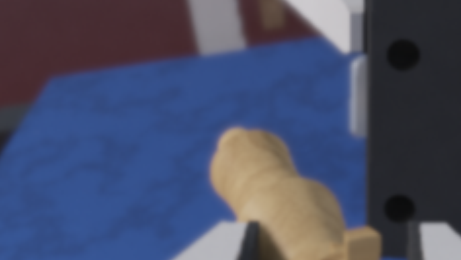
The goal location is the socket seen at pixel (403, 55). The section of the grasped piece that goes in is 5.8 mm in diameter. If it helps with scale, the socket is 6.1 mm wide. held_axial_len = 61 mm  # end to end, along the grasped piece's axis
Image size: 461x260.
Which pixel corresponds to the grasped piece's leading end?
(236, 144)
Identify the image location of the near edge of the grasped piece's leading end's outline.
(240, 127)
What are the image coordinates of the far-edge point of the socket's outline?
(398, 70)
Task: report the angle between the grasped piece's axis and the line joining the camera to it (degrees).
28
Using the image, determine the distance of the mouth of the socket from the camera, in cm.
18.1 cm
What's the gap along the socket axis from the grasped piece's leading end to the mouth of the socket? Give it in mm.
22.4 mm
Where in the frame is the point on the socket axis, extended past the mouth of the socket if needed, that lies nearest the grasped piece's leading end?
(397, 100)
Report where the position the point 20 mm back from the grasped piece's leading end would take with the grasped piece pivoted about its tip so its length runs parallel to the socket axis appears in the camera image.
(208, 200)
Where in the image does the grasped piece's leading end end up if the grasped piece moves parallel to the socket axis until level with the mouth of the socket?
(260, 94)
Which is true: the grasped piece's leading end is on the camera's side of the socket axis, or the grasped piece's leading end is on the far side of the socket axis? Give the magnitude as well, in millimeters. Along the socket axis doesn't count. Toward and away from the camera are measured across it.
15.7 mm to the far side
